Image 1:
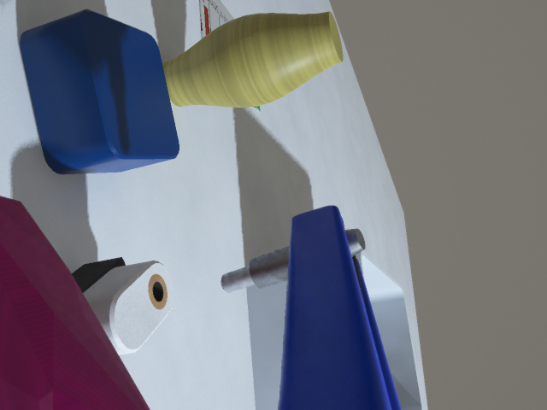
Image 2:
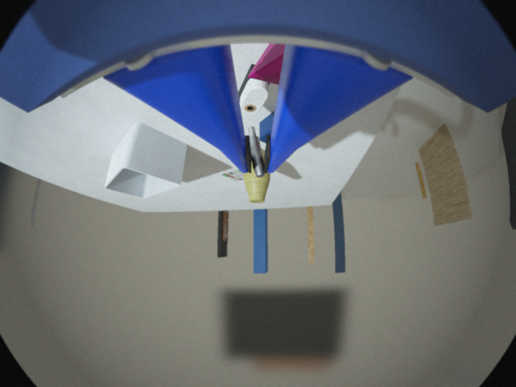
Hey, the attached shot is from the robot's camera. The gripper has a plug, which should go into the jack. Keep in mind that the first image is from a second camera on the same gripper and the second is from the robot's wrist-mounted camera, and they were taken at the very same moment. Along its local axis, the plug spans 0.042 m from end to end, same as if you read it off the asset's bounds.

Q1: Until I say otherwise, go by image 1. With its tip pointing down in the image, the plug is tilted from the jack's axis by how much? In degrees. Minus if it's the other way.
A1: +8
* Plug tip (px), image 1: (224, 284)
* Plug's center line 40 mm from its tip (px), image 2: (260, 173)
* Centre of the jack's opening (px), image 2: (250, 108)
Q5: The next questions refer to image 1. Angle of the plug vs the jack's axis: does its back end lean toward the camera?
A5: Yes
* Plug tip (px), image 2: (251, 127)
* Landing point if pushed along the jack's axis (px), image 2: (251, 106)
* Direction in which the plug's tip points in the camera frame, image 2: [-0.18, -0.95, 0.25]
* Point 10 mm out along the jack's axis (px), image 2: (250, 116)
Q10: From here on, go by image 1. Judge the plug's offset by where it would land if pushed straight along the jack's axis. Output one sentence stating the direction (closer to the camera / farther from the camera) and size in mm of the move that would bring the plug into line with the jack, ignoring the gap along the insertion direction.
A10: Move it 3 mm farther from the camera.
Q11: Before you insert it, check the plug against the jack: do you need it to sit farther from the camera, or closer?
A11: Farther
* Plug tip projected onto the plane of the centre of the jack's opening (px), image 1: (154, 295)
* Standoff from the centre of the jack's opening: 23 mm
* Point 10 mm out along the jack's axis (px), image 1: (187, 286)
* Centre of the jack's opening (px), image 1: (158, 291)
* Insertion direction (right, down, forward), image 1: [-0.93, 0.19, 0.32]
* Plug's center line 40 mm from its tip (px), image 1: (353, 241)
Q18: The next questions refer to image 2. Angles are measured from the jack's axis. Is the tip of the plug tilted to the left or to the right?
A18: The tip is tilted to the left.
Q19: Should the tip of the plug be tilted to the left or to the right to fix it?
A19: The tip should be tilted to the right.
